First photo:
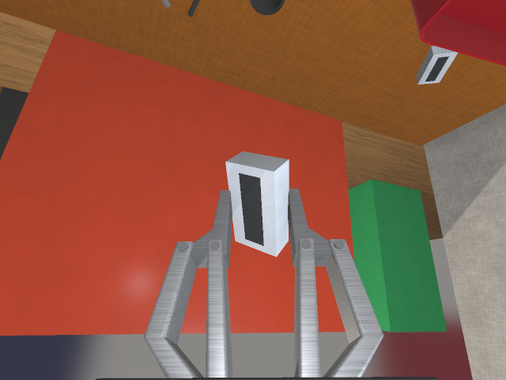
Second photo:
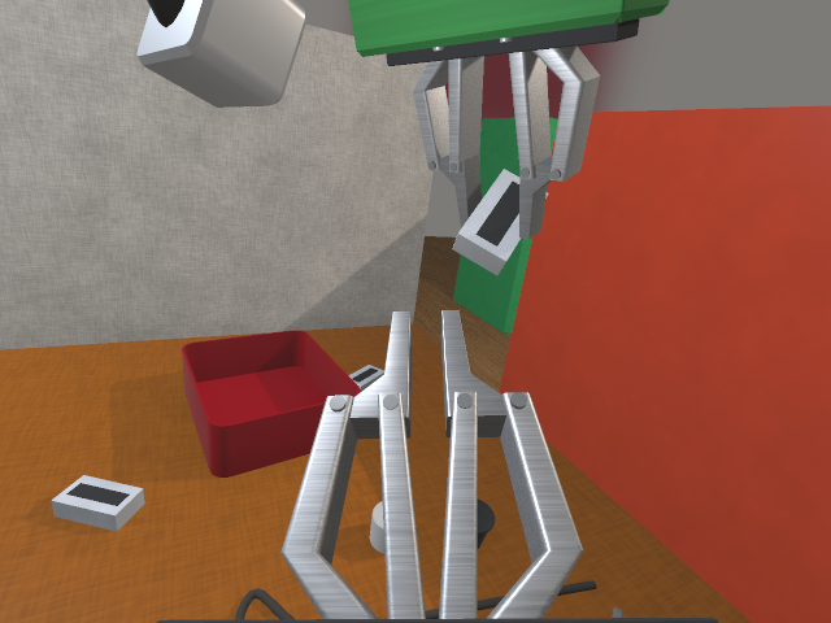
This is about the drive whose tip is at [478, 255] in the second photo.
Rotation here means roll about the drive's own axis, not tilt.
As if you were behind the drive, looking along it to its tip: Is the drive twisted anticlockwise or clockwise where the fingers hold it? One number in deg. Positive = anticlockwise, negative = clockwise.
32
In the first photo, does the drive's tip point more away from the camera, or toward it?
toward
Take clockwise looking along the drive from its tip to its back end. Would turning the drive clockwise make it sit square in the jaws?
no
